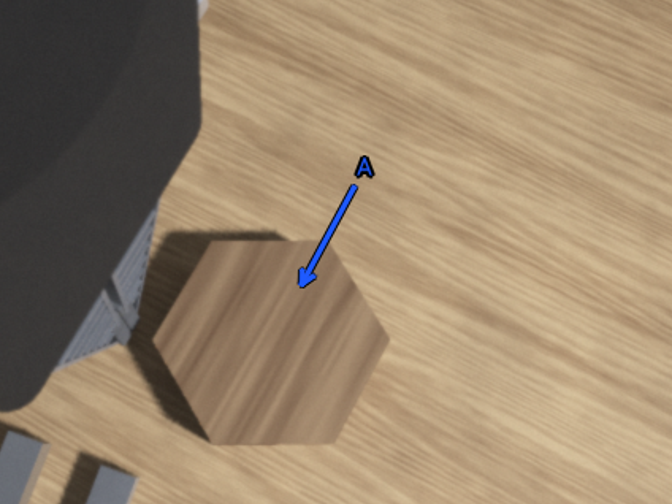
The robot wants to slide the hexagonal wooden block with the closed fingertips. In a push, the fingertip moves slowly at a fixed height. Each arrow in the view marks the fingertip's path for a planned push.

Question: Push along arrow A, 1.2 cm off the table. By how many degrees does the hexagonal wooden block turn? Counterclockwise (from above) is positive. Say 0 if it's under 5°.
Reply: 0
